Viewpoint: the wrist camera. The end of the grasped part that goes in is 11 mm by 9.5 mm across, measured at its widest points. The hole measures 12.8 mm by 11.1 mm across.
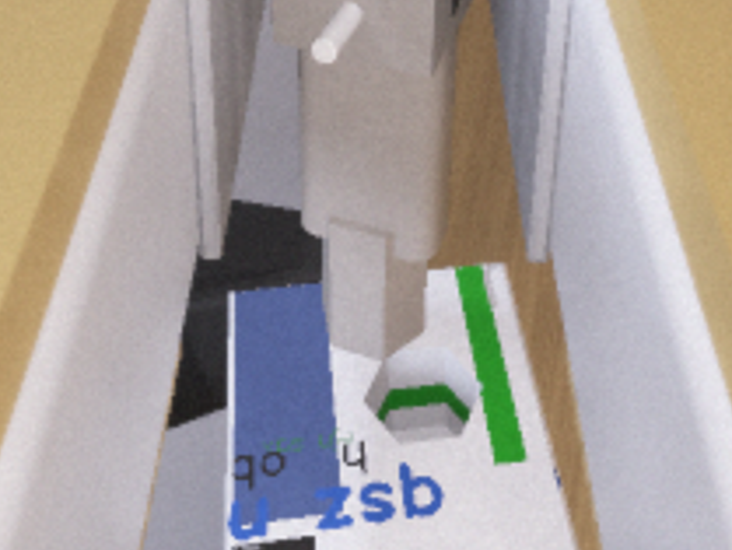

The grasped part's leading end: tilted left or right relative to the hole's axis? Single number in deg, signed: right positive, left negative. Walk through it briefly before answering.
Leading end at [373, 320]
30 mm back along its center line: [376, 77]
If it were straight, that would be at [360, 85]
The difference has a component of 16.8 px right
At about 10.99 px/mm, that's 16.8 / 10.99 = 1.5 mm
Its tail end leans asin(1.5 / 30) = 3° that way, so its leading end points left
So: -3

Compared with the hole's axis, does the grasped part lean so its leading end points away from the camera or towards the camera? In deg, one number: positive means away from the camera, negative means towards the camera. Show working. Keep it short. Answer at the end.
If it were straight, the grasped part would be seen about 41° from end-on
It's seen about 43° from end-on
Its tail end leans 43 - 41 = 2° away from the camera, so its leading end points towards the camera
So: -2

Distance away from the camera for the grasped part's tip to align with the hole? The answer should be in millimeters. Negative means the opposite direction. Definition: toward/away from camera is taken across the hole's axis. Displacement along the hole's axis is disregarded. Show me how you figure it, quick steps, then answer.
Leading end at [373, 320], hole at [422, 393]
Gap along the axis ≈ 10.6 mm
Pushed straight in, it lands at [376, 390]
Its miss has a component of 4.4 px away from the camera
Scale that way ≈ 8.25 px/mm
Offset = 4.4 / 8.25 = 0.5 mm
So: -0.5

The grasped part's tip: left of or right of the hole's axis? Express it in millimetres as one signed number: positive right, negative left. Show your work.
Leading end at [373, 320], hole at [422, 393]
Gap along the axis ≈ 10.6 mm
Pushed straight in, it lands at [376, 390]
Its miss has a component of 45.8 px left
Scale that way ≈ 9.45 px/mm
Offset = 45.8 / 9.45 = 4.8 mm
So: -4.8
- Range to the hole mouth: 13.8 cm
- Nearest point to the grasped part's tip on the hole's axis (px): [420, 322]
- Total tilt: 4°
